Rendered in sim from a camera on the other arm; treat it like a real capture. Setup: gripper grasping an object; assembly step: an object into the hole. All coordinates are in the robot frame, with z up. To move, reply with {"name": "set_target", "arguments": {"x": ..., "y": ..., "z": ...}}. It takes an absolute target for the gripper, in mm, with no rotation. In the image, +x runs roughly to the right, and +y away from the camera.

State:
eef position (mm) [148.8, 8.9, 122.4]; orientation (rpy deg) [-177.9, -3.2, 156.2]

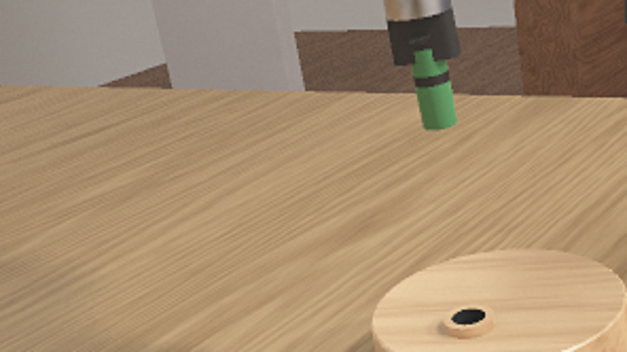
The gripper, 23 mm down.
{"name": "set_target", "arguments": {"x": 148.8, "y": 8.9, "z": 99.4}}
